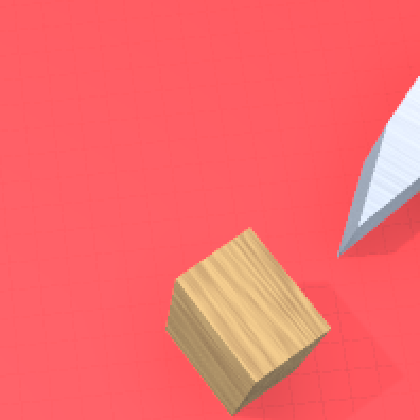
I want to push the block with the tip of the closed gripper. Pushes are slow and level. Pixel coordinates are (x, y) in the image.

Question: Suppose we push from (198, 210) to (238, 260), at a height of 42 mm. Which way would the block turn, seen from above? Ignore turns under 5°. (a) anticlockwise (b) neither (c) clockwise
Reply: c

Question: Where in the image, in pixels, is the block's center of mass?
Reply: (240, 329)
